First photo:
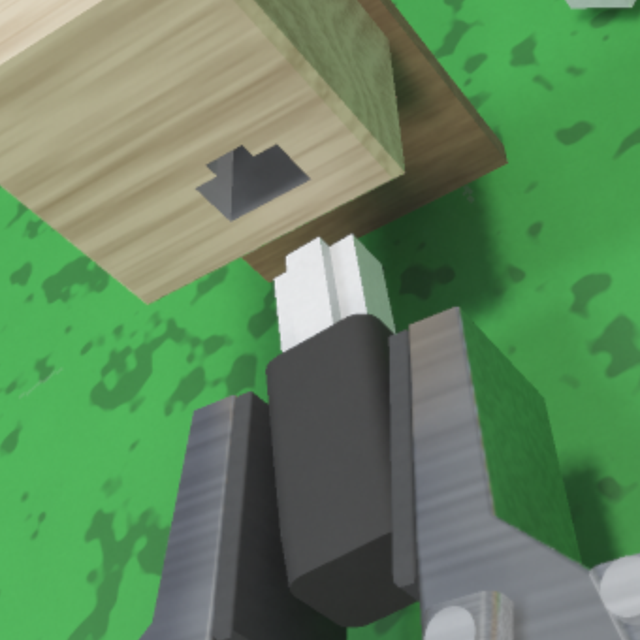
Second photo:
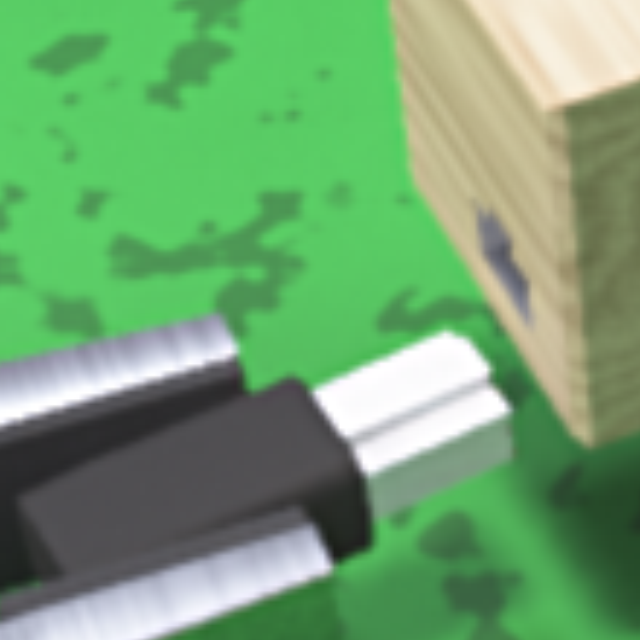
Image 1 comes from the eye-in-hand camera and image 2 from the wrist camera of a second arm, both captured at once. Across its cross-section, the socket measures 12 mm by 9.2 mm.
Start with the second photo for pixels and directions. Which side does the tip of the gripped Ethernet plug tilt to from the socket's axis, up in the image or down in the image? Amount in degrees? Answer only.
4° up

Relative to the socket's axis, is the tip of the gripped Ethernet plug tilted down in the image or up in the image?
up

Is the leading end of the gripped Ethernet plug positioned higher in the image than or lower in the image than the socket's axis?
lower

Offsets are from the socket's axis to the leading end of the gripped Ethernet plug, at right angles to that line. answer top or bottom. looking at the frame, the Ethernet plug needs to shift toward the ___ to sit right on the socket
top

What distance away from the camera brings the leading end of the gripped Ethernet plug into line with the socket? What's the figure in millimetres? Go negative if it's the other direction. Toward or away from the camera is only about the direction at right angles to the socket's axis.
-10.0

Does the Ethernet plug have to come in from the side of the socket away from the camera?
Yes

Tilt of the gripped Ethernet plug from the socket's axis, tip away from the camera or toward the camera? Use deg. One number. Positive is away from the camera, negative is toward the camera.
3

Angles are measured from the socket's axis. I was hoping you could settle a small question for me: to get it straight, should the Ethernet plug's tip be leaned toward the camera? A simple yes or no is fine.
Yes

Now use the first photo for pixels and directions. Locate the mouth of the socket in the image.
(253,183)

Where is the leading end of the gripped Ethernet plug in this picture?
(327,270)

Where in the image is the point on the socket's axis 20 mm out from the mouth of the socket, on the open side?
(251,312)

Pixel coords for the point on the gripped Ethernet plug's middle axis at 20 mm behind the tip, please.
(347,396)

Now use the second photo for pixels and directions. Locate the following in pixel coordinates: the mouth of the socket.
(503,266)

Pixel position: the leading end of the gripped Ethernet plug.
(482,394)

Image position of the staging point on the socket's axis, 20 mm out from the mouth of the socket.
(295,339)

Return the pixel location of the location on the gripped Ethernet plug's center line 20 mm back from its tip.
(287,481)

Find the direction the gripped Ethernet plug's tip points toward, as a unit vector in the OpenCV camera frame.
[0.84, -0.39, 0.37]

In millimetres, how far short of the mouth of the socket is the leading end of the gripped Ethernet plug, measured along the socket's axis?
3.6 mm

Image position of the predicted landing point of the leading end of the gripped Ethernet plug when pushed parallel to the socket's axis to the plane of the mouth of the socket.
(518,381)

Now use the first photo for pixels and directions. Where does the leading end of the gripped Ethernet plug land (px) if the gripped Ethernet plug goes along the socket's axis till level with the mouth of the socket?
(326,249)

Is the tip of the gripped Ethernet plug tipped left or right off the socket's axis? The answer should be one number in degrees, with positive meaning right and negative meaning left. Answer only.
-4

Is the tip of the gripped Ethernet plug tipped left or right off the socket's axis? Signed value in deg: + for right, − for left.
-4

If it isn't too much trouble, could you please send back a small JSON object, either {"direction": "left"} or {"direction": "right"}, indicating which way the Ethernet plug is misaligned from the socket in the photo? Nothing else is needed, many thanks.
{"direction": "right"}

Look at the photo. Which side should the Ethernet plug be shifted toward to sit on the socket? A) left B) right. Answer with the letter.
A
